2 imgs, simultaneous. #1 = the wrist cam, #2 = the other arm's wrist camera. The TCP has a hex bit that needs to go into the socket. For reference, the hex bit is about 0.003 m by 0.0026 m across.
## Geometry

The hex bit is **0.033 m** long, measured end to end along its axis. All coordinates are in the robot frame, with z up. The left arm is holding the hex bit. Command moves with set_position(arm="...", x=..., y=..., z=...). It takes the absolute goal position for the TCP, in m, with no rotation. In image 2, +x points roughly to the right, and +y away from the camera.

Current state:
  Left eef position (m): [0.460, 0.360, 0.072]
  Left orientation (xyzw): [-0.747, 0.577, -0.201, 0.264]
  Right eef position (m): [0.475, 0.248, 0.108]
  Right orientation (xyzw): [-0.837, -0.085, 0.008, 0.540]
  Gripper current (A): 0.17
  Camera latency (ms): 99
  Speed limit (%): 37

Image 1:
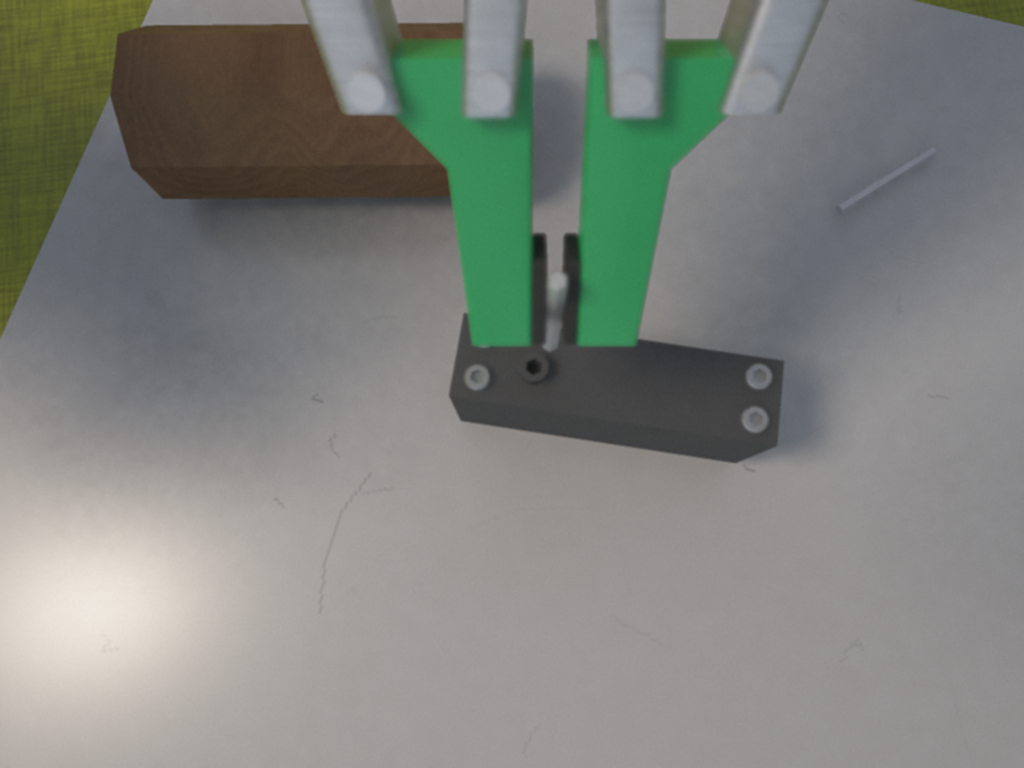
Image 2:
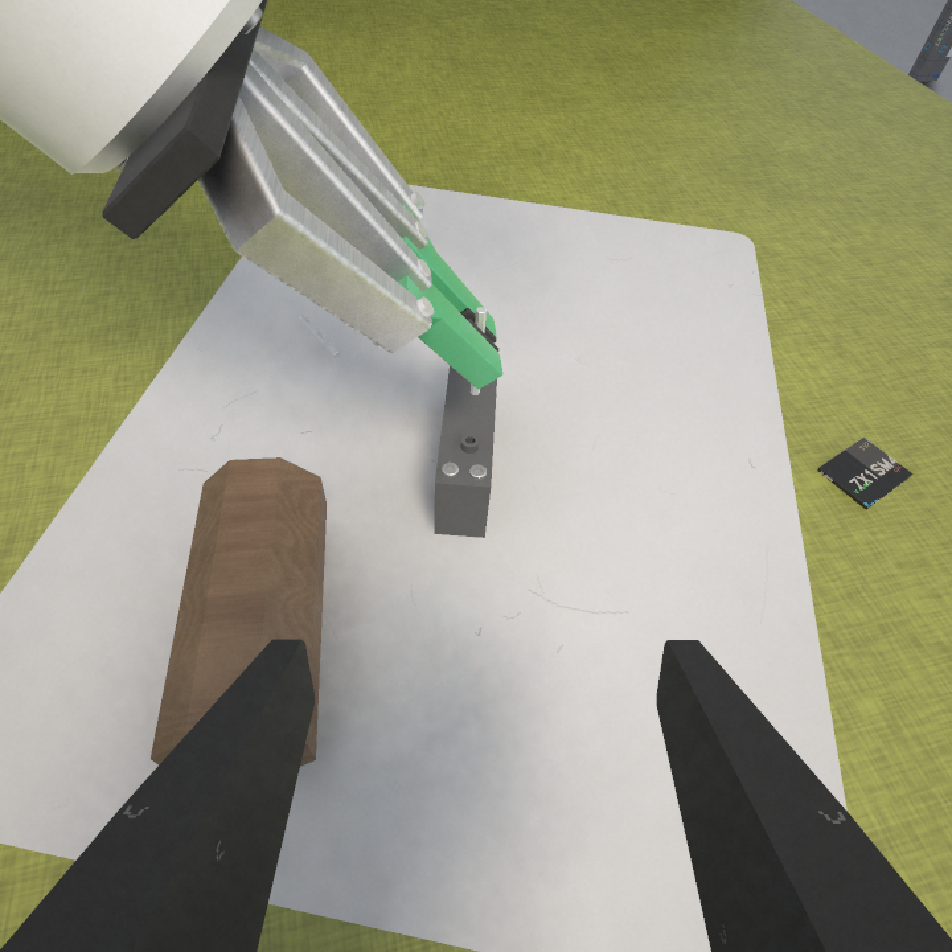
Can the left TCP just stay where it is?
set_position(arm="left", x=0.460, y=0.360, z=0.072)
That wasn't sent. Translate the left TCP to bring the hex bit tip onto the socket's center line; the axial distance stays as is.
set_position(arm="left", x=0.460, y=0.357, z=0.072)
